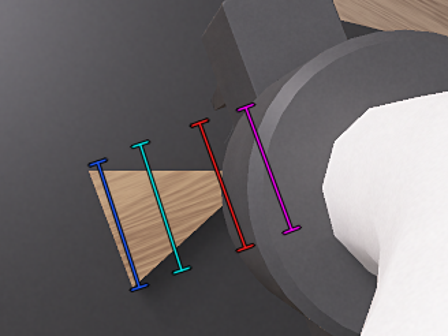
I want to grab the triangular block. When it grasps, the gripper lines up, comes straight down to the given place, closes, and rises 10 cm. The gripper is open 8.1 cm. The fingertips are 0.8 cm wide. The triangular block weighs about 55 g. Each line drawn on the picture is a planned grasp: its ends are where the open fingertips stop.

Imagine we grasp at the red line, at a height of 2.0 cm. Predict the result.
It's held firmly, and lifts cleanly.
